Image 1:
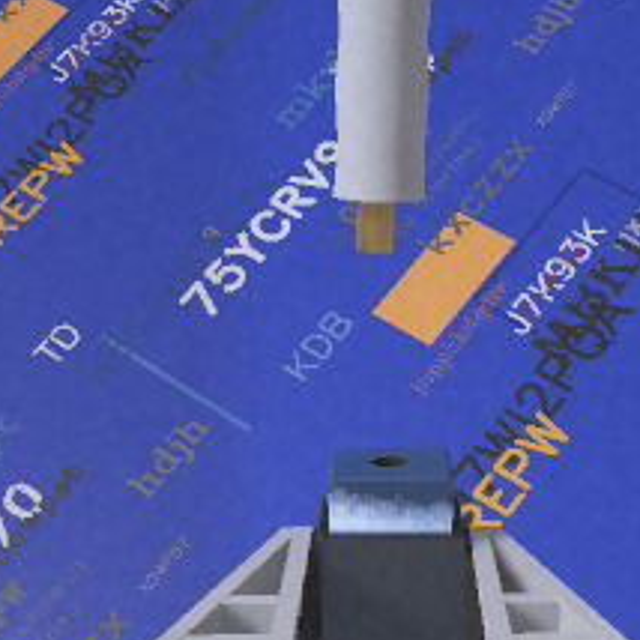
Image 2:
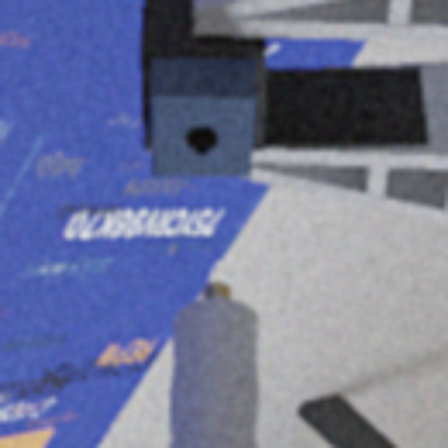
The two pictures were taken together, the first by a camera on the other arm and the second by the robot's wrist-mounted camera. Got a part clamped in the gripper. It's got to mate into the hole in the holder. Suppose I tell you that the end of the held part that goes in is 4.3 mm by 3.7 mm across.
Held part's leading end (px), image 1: [377, 250]
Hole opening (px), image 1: [390, 461]
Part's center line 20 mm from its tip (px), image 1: [383, 57]
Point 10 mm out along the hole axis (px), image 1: [389, 378]
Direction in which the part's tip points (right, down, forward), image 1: [-0.03, 0.94, 0.35]
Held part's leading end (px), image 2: [216, 291]
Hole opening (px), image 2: [201, 138]
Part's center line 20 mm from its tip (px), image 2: [213, 421]
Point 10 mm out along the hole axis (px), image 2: [200, 194]
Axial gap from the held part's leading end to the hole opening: 25 mm
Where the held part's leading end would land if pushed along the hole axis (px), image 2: [220, 146]
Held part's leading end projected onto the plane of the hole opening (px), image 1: [379, 467]
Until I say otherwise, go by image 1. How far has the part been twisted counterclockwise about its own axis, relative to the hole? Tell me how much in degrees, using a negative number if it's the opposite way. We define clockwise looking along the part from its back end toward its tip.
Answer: +27
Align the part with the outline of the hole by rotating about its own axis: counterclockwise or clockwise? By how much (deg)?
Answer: Clockwise, 27°
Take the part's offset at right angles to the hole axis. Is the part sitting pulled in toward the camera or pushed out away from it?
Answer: Pulled in toward the camera, 2 mm.
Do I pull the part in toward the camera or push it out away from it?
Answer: Push it out away from the camera, 2 mm.
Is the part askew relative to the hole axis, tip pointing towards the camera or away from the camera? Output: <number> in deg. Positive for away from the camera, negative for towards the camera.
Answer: 0
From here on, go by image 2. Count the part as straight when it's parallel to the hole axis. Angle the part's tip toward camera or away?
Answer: toward
